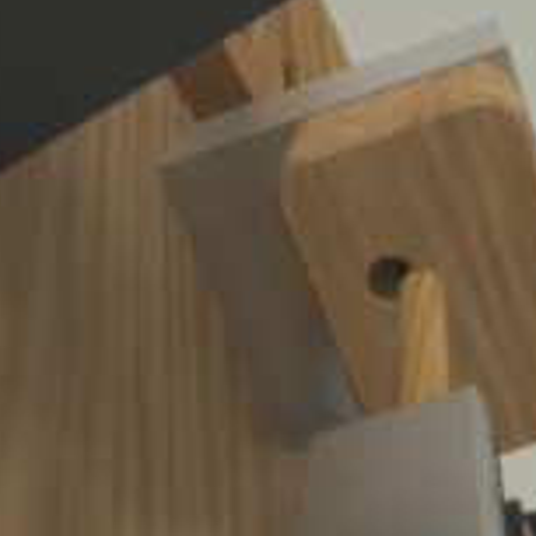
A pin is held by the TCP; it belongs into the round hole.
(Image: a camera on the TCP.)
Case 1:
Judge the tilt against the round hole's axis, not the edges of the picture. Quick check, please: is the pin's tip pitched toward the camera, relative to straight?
Yes
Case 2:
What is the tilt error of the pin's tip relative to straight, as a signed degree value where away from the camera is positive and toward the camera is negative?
-2°
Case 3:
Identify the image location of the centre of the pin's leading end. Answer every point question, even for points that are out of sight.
(421, 291)
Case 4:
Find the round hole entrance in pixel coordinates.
(390, 280)
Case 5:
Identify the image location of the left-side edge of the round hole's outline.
(366, 279)
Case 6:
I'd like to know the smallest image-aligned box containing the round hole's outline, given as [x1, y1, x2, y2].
[366, 257, 415, 303]
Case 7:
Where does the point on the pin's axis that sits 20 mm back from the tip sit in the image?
(421, 345)
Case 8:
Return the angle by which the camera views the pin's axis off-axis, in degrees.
24
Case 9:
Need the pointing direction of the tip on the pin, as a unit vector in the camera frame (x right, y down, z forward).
[0.00, -0.46, 0.89]
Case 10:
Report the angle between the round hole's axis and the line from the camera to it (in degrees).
21
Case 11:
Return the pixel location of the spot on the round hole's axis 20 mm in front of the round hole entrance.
(387, 327)
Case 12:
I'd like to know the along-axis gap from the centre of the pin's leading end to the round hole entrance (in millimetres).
8.5
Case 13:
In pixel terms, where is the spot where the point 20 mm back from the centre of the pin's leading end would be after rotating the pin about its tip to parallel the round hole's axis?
(421, 340)
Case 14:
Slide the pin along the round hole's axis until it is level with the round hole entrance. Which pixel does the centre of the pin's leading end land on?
(421, 272)
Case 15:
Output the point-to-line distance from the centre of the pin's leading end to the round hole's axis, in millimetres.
5.5
